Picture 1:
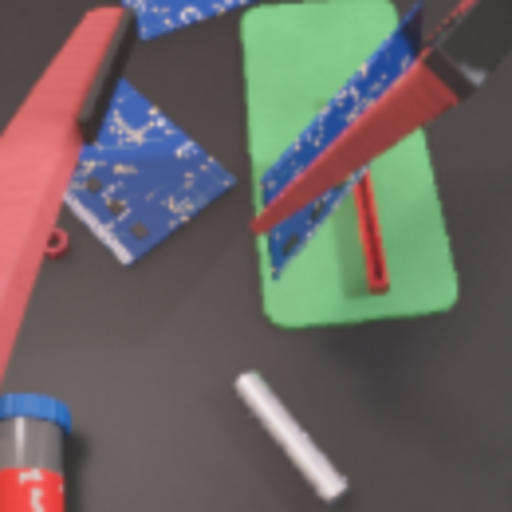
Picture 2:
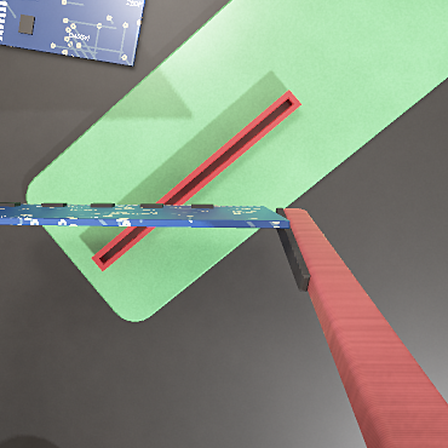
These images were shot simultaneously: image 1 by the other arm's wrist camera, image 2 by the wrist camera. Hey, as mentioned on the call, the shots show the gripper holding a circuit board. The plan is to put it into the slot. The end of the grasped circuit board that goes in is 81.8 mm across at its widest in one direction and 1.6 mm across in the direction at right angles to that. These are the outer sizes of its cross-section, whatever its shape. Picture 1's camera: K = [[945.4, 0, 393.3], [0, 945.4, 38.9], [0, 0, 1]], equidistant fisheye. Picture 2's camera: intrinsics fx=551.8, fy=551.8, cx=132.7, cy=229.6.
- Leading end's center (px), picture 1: (348, 191)
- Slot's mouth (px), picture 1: (362, 179)
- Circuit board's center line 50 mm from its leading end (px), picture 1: (348, 89)
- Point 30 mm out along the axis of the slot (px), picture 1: (363, 127)
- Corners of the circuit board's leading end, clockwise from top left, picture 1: (407, 113), (411, 115), (280, 278), (275, 275)
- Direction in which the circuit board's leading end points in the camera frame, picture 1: [-0.04, 0.70, 0.71]
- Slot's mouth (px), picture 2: (192, 184)
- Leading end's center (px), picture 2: (126, 207)
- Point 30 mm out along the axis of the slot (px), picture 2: (188, 187)
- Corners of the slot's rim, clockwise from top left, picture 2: (101, 256), (285, 100), (290, 106), (105, 261)
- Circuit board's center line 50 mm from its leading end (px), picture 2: (92, 221)
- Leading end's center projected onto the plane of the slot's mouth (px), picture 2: (135, 203)
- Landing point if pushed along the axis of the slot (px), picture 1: (347, 225)
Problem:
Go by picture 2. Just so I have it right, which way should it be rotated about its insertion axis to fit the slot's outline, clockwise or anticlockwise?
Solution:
Anticlockwise
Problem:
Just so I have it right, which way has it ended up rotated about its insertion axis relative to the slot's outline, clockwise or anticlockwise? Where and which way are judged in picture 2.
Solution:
Clockwise
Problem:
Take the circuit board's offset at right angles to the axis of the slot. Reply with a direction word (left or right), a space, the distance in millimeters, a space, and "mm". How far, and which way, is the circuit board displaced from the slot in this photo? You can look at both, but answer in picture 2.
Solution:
left 19.1 mm
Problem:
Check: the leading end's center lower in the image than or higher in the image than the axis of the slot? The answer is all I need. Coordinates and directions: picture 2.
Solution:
Lower
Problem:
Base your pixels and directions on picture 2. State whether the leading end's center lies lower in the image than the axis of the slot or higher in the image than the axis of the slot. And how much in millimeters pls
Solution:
Lower, 6.5 mm
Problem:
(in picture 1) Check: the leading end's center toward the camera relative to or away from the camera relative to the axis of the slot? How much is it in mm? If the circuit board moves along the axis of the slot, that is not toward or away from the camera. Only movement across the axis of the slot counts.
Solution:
Toward, 19.6 mm
